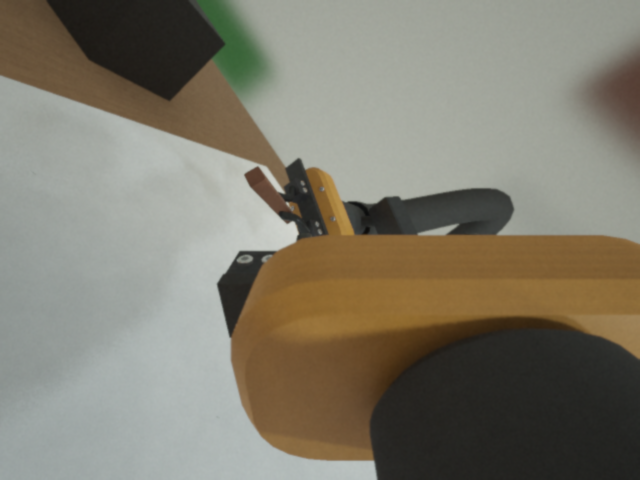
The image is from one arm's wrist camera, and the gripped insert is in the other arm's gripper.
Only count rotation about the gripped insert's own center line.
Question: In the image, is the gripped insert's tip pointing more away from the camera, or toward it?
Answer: toward
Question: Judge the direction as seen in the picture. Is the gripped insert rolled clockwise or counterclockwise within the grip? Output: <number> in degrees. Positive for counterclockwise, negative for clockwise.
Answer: 9.5
